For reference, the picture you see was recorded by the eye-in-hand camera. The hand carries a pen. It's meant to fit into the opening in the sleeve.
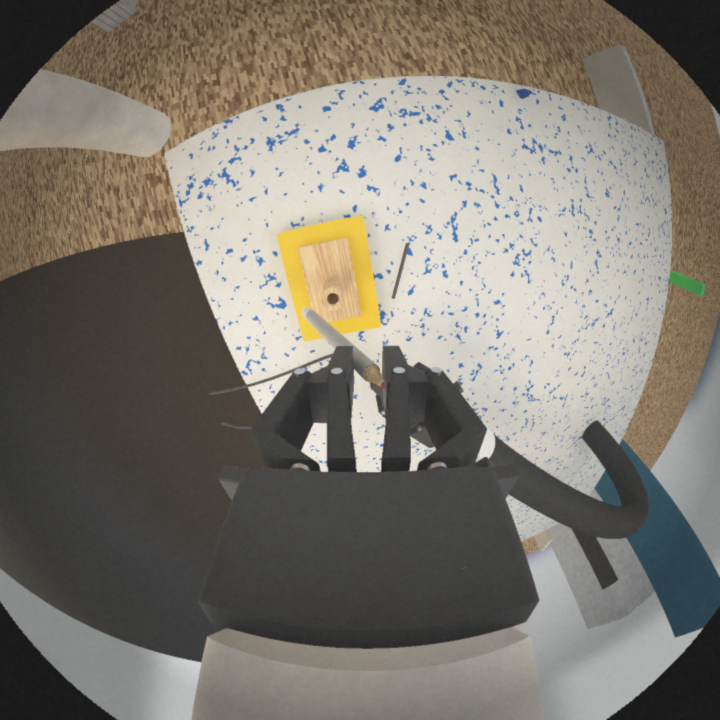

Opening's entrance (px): [332, 299]
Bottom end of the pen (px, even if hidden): [307, 312]
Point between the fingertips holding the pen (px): [367, 364]
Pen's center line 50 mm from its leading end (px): [326, 329]
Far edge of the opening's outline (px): [331, 304]
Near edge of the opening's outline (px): [334, 293]
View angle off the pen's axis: 21°
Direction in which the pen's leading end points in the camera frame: [-0.44, -0.41, 0.80]

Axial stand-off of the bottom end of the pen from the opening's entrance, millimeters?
Hard to tell from this far: probably 0 to 5 mm. A closer look would settle it.
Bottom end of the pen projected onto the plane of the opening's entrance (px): [307, 311]
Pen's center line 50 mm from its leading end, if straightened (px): [299, 334]

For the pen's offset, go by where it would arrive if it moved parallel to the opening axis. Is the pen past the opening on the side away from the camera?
Yes

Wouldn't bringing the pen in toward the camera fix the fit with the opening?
Yes

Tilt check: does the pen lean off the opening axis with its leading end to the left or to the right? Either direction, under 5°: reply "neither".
Left

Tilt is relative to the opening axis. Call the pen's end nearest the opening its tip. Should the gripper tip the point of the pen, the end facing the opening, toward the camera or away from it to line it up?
Toward the camera

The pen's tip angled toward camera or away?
away
